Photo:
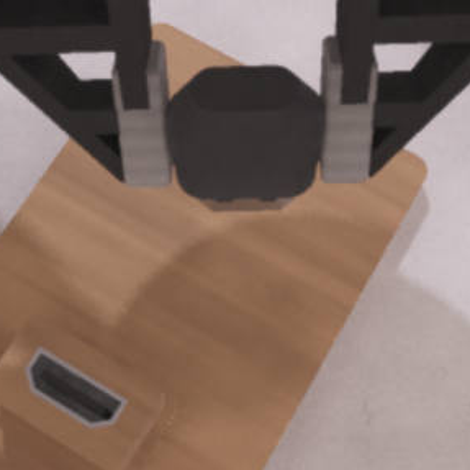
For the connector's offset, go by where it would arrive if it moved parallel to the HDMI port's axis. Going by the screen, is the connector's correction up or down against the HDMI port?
The correction is down on the screen.
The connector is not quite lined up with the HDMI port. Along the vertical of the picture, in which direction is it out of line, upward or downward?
Upward
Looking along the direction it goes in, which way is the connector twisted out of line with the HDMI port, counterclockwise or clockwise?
It's twisted 31.0° counterclockwise out of line.
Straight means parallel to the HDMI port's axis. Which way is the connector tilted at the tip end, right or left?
Right
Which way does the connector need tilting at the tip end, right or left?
Left
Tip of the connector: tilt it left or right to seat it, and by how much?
Left by 2.8°
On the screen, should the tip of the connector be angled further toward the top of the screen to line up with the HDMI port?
Yes
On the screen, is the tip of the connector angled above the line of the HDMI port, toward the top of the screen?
No
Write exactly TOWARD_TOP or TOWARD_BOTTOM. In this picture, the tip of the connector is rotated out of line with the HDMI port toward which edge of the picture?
TOWARD_BOTTOM
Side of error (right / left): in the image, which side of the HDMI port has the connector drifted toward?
Right
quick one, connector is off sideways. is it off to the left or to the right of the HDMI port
to the right
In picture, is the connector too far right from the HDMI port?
Yes
